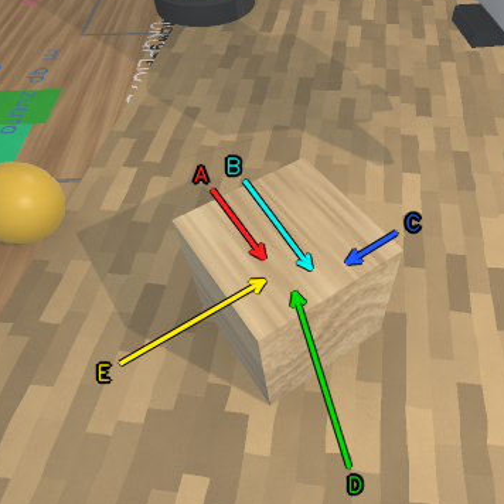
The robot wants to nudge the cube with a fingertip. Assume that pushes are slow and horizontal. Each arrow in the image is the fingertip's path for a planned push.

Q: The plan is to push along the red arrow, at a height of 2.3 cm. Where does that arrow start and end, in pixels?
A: From [213, 190] to [263, 257]

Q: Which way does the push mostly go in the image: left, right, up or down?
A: down

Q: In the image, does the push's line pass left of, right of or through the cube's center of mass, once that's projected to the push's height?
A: Through it

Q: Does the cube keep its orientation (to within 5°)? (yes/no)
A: yes
